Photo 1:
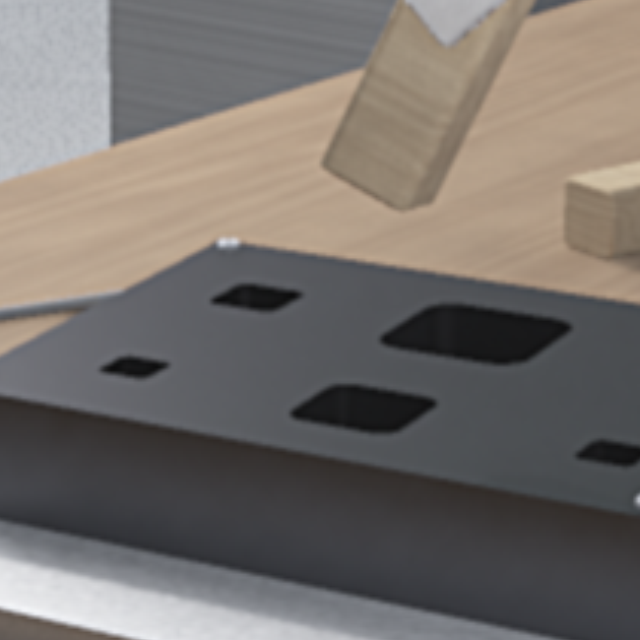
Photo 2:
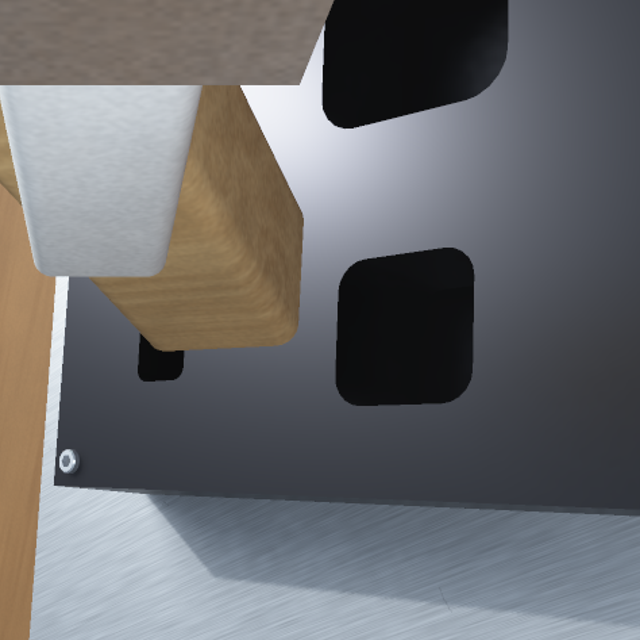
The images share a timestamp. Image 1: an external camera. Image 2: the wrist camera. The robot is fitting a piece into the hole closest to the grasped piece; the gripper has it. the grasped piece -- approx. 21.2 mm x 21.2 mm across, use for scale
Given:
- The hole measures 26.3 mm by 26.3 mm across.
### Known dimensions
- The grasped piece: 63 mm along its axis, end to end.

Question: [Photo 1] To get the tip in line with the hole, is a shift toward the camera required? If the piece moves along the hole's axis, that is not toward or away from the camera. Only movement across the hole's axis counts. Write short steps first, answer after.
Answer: Photo 1: tip at [375, 185], hole at [363, 408]
Photo 2: tip at [226, 279], hole at [401, 328]
Let g be the gap along the axis, d the offset away from photo 1's camera, and s the offset to the right in photo 1
s ≈ 1.8 mm
In photo 1 it looks 45.8 mm out along the axis: 0.94 g + 0.34 d = 45.8
In photo 2 it looks 0.7 mm across the axis (down is positive): -0.69 d - 0.72 s = 0.7
Solving: g = 49.8 mm, d = -2.9 mm
So: no

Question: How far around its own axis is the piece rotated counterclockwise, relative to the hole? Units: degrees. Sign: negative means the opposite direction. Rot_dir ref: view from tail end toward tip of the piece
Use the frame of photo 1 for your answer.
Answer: 5

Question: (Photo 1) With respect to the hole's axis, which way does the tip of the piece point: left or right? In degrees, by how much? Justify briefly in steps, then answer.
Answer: Tip at [375, 185]
30 mm back along its center line: [440, 55]
If it were straight, that would be at [377, 42]
The difference has a component of 63.1 px right
At about 4.97 px/mm, that's 63.1 / 4.97 = 12.7 mm
Its tail end leans asin(12.7 / 30) = 25° that way, so its tip points left
So: left, 25 degrees
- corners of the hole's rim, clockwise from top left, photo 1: [279, 417], [336, 380], [446, 399], [391, 437]
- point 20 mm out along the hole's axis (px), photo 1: [364, 319]
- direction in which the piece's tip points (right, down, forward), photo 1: [-0.40, 0.84, 0.35]
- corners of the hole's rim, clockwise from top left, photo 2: [339, 262], [474, 243], [472, 402], [334, 406]
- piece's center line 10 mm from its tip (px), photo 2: [204, 246]
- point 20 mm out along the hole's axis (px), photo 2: [334, 307]
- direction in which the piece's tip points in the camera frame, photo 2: [0.39, 0.37, 0.84]
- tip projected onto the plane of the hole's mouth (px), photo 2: [416, 337]
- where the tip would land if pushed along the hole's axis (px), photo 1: [372, 413]

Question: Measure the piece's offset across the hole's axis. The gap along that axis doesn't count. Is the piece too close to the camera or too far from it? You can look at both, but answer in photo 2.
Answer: Too close

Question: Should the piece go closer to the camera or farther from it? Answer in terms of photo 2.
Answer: Farther

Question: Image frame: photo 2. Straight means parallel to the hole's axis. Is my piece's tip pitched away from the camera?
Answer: Yes.

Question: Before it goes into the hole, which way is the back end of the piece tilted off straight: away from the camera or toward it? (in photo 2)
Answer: The back end is tilted 17° toward the camera.

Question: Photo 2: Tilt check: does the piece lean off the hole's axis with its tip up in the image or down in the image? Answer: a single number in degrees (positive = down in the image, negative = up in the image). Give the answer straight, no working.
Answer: 19

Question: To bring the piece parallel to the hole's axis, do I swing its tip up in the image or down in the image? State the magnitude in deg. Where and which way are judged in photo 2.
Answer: up, 19 degrees
